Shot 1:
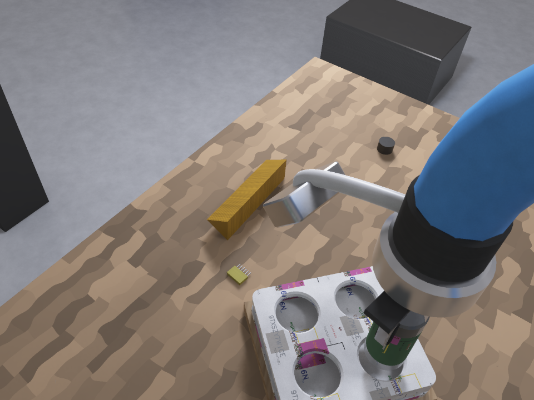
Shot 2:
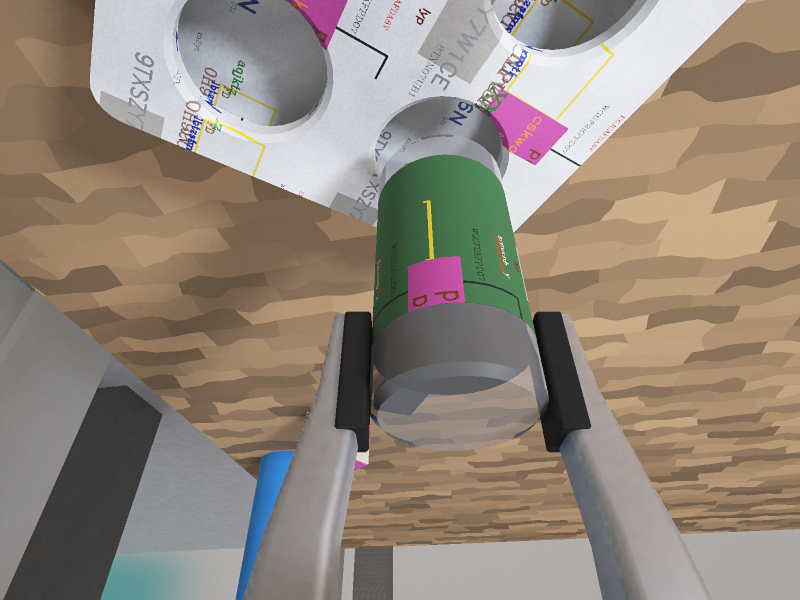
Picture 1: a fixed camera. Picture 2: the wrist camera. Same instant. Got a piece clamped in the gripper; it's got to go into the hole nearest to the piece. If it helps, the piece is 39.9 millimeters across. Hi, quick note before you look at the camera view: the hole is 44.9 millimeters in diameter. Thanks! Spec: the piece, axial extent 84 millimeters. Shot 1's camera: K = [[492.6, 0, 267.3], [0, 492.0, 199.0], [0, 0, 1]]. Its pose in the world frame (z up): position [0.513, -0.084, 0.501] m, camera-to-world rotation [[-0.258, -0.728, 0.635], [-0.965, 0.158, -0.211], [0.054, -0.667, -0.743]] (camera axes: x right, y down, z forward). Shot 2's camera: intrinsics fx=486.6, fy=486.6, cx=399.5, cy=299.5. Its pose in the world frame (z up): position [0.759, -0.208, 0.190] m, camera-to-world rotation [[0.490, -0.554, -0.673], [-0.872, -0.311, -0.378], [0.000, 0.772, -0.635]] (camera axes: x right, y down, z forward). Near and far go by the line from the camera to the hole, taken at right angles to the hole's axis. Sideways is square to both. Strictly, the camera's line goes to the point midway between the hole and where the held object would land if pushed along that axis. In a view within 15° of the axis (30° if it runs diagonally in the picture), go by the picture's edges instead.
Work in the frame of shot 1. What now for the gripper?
It's lined up and straight, so push it straight in.
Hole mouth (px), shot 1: [381, 357]
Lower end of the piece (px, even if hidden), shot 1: [384, 351]
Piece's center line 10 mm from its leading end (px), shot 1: [386, 346]
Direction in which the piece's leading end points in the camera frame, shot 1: [-0.05, 0.67, 0.74]
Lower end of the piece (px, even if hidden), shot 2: [439, 185]
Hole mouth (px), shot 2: [438, 163]
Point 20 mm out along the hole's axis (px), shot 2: [441, 200]
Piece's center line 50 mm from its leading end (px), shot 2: [448, 301]
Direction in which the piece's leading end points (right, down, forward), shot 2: [0.00, -0.77, 0.64]
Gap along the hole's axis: 12.9 mm
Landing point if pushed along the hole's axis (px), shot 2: [437, 162]
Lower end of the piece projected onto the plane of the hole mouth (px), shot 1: [381, 356]

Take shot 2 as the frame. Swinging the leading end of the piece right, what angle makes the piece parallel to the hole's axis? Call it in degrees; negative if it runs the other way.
0
